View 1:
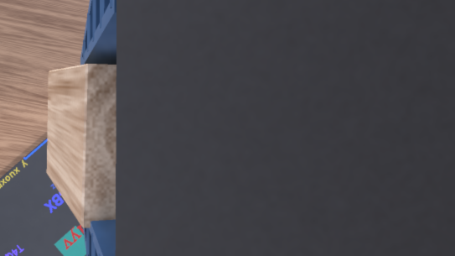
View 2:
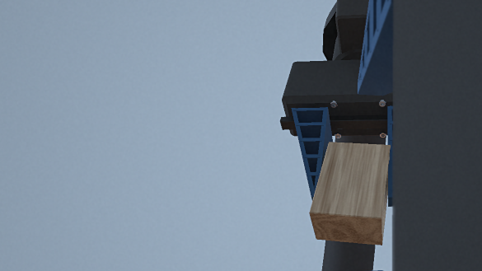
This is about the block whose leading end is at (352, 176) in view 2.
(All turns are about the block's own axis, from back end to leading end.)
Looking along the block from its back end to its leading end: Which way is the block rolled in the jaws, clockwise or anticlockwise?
Anticlockwise

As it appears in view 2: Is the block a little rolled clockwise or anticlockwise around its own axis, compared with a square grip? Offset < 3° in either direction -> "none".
Clockwise

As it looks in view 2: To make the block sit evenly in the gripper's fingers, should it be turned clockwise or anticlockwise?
Anticlockwise
